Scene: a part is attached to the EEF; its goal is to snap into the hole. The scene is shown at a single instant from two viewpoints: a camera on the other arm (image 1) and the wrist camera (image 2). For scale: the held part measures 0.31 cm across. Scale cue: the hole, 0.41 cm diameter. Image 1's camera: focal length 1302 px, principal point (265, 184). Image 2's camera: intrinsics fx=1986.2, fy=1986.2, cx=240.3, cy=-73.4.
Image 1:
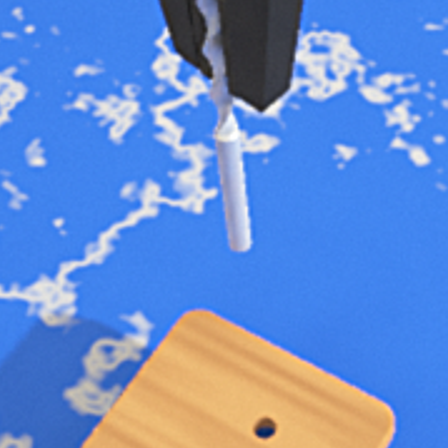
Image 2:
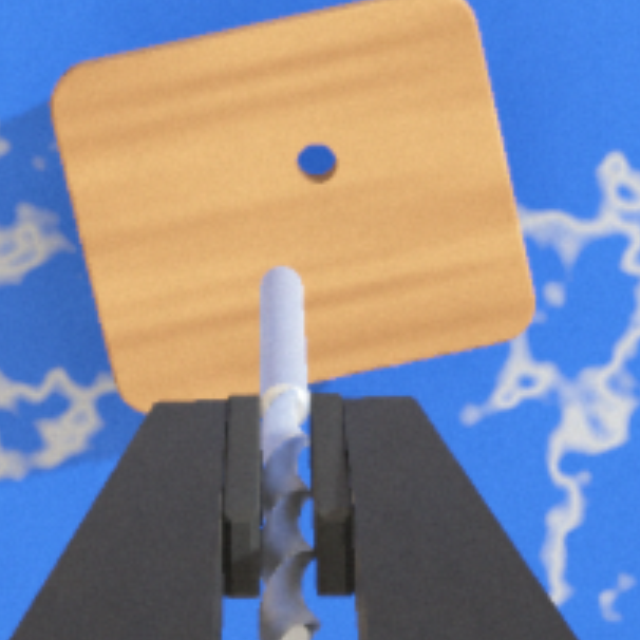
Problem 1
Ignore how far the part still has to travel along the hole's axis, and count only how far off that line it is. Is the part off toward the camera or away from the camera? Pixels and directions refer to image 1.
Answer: away from the camera
